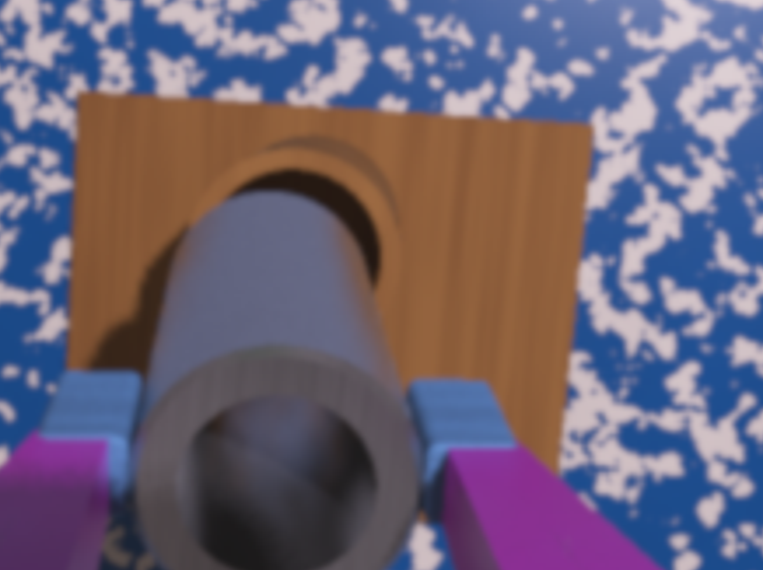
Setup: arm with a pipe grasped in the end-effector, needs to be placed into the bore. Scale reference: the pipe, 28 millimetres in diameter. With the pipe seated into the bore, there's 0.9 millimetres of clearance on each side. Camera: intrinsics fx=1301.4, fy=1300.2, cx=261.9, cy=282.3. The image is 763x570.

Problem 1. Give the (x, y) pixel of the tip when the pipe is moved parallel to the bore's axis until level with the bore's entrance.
[286, 256]
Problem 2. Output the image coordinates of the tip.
[268, 288]
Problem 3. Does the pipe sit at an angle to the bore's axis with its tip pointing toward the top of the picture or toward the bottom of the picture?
Up
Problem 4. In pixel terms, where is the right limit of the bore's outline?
[381, 258]
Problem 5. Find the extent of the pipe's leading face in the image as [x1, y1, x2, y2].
[169, 192, 366, 380]
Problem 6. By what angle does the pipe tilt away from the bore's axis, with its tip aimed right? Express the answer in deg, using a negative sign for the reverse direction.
-6
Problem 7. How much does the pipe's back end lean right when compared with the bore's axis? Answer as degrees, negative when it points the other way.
6
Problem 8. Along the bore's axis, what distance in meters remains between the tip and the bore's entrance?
Unclear from nearly end-on: probably 0.018 to 0.040 m. A look from the side would help.
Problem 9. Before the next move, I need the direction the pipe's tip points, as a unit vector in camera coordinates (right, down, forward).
[-0.01, -0.28, 0.96]
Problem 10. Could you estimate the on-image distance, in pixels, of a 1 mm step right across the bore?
6.0
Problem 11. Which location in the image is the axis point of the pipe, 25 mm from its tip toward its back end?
[270, 346]
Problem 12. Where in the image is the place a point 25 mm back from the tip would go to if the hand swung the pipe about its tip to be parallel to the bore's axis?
[250, 320]
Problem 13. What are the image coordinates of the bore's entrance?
[292, 257]
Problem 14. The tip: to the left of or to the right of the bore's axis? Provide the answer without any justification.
Left
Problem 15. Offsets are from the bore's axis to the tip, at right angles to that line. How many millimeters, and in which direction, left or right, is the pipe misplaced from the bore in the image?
1 mm, left
